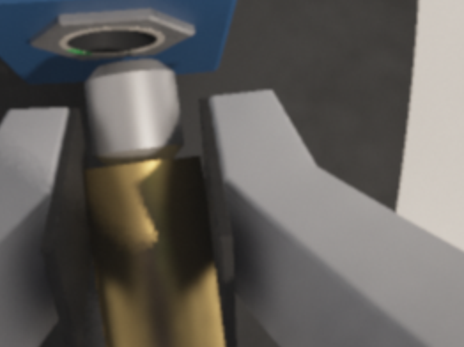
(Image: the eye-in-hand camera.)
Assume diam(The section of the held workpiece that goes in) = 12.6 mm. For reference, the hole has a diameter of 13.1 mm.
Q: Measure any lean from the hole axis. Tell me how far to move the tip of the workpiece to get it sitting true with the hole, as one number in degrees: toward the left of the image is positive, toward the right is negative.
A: -4°
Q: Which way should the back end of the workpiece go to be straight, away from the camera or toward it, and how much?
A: Toward the camera, 4 degrees.
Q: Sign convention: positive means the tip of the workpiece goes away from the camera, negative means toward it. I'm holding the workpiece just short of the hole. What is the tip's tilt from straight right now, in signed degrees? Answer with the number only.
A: -4
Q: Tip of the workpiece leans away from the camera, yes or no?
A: No
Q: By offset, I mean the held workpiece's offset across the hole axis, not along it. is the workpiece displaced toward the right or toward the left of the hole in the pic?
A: toward the right
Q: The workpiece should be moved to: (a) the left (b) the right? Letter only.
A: a
